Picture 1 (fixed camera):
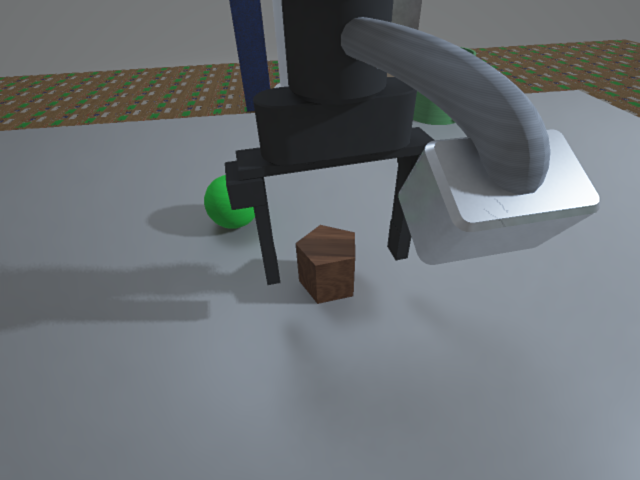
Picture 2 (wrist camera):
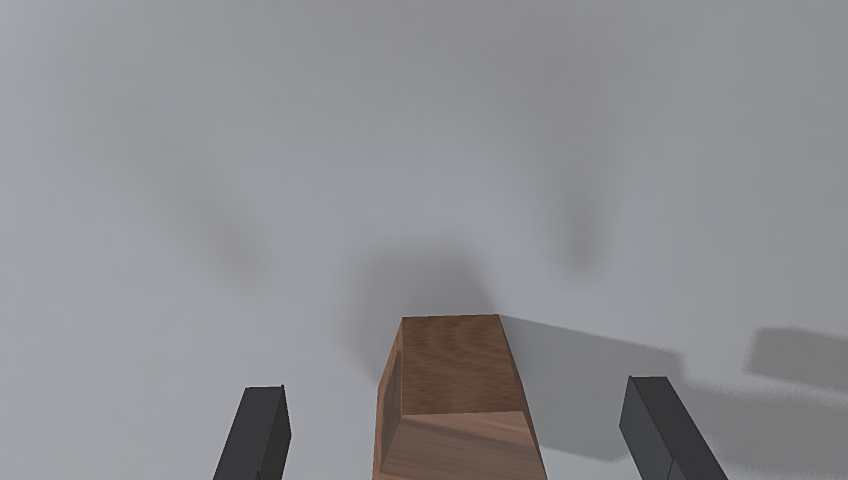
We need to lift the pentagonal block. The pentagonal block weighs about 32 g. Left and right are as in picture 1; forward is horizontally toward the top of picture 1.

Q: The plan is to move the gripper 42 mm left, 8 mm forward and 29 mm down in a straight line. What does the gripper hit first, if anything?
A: The pentagonal block
